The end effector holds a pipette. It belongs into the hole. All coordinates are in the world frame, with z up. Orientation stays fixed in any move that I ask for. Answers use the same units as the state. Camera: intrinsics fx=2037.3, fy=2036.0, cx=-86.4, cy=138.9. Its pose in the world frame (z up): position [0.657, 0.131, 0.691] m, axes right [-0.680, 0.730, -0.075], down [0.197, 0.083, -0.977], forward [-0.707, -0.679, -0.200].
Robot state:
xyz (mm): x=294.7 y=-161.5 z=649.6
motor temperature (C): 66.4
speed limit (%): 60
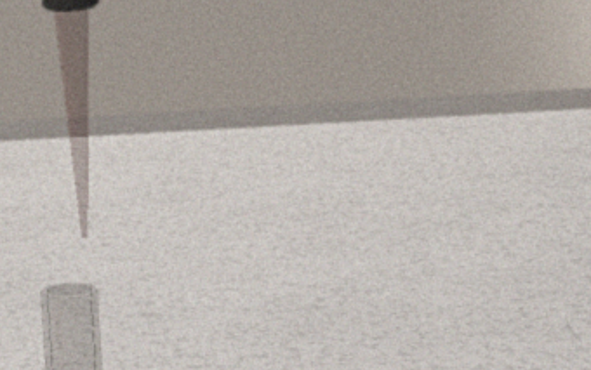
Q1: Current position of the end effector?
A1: x=294.7 y=-161.5 z=649.6
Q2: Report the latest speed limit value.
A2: 60%
